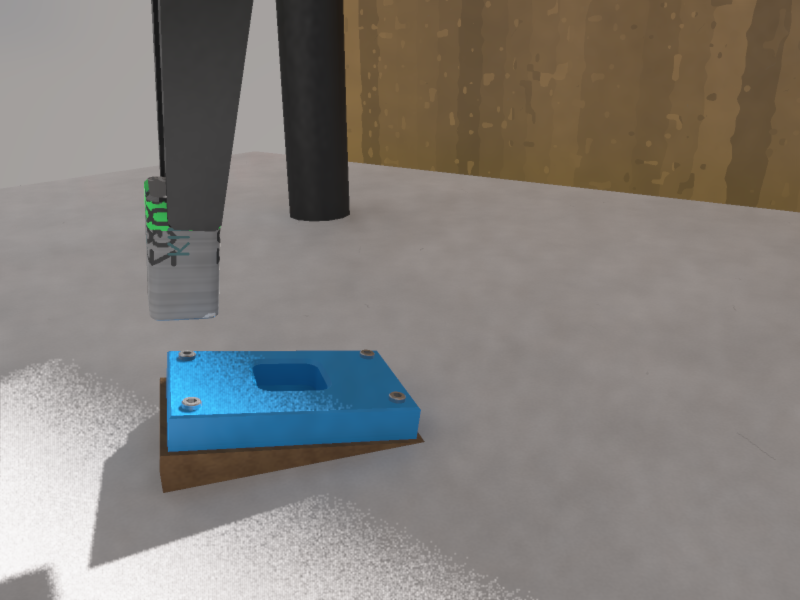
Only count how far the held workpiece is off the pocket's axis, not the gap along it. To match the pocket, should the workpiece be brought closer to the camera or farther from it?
Farther

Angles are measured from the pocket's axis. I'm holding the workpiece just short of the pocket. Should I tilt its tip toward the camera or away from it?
Toward the camera.

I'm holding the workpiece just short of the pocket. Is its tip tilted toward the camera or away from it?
Away from the camera.

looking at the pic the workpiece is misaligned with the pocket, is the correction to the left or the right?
to the right

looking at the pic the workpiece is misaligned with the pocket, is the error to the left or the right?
to the left

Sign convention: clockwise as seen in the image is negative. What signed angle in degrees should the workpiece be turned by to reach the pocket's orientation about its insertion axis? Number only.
-3

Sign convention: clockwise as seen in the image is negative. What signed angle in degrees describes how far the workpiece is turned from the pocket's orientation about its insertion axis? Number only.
3

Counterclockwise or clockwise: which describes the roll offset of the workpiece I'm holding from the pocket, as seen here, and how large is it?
Counterclockwise, 3°.
